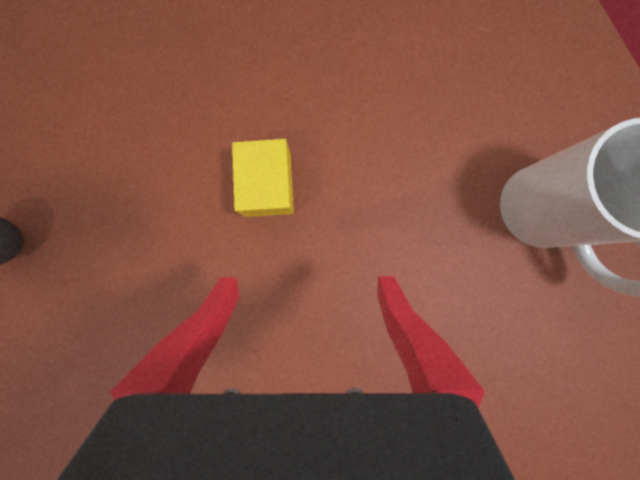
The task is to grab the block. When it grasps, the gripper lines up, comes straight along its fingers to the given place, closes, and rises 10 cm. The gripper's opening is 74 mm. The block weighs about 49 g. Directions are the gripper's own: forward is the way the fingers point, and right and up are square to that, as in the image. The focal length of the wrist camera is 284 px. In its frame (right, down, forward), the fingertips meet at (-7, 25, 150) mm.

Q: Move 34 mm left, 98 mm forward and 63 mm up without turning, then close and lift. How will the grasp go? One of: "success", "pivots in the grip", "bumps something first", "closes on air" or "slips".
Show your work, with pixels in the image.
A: Open fingertips: (215, 142) and (314, 141)
Their height above the table: 21 mm
Way in: clear.
The fingers overlap it by 11 mm from their tips.
Width at the pads: 38 mm
Once gripped, the pads press on it head-on.
Weight: about 49 g
Center of mass: (264, 180)
The pads can hold that.
Answer: success

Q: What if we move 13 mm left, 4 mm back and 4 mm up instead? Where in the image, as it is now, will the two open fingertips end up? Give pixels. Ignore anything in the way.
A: (210, 285) and (354, 284)

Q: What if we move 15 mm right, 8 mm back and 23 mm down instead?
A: (267, 331) and (404, 330)

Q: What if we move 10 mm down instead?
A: (240, 302) and (376, 301)

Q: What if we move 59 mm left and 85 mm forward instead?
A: (193, 226) and (285, 225)

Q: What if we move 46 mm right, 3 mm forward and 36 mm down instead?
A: (325, 333) and (451, 332)

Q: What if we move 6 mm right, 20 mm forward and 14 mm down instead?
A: (259, 286) and (379, 285)

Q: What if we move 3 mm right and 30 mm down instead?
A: (250, 330) and (379, 329)

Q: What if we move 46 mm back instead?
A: (205, 356) and (398, 355)
